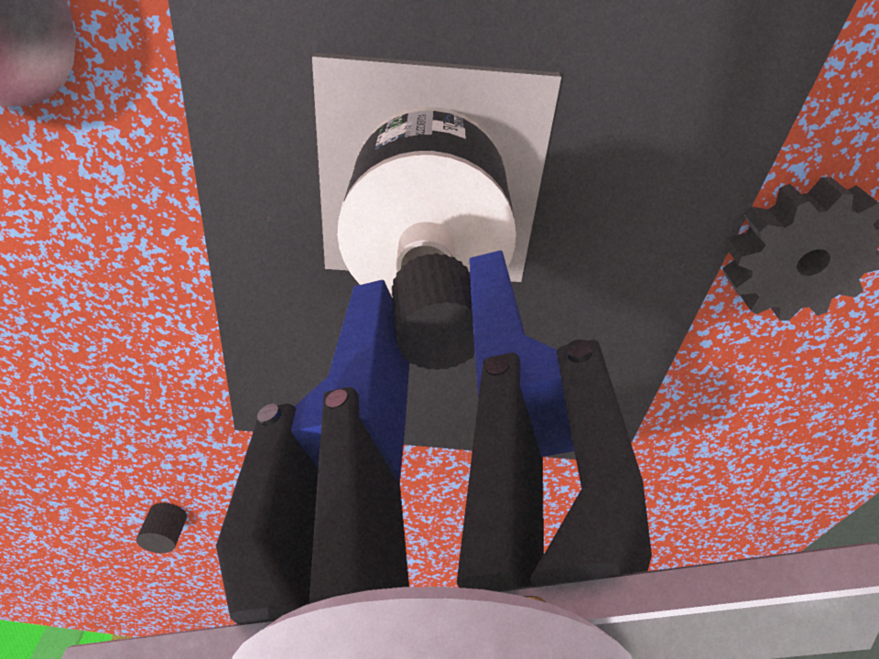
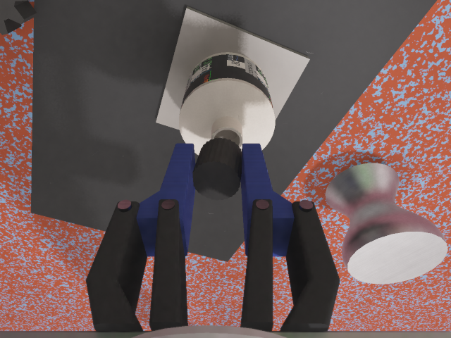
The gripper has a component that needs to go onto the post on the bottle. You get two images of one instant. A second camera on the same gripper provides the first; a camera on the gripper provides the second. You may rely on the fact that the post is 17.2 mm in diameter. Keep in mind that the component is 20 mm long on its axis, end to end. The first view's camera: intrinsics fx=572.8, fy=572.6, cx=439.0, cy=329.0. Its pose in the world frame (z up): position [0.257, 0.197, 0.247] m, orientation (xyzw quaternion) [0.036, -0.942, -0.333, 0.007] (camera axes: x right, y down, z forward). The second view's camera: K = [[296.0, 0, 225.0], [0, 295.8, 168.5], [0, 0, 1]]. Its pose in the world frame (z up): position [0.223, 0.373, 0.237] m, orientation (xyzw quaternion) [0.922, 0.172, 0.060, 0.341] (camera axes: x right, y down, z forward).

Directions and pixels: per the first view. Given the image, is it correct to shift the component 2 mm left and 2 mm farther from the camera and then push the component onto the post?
Not yet. Tilt the component's tail end 8° left and 2° closer to the camera, pivoting on its leading end. Then make that move, and slide it straight on.
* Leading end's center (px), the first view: (432, 287)
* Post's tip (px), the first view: (425, 266)
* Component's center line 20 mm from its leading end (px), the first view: (441, 336)
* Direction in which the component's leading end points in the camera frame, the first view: [-0.12, -0.66, 0.74]
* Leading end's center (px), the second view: (221, 156)
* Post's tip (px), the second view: (226, 140)
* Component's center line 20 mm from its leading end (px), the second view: (215, 181)
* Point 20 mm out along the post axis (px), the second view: (226, 164)
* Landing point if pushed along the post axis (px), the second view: (221, 142)
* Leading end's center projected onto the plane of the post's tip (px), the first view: (433, 262)
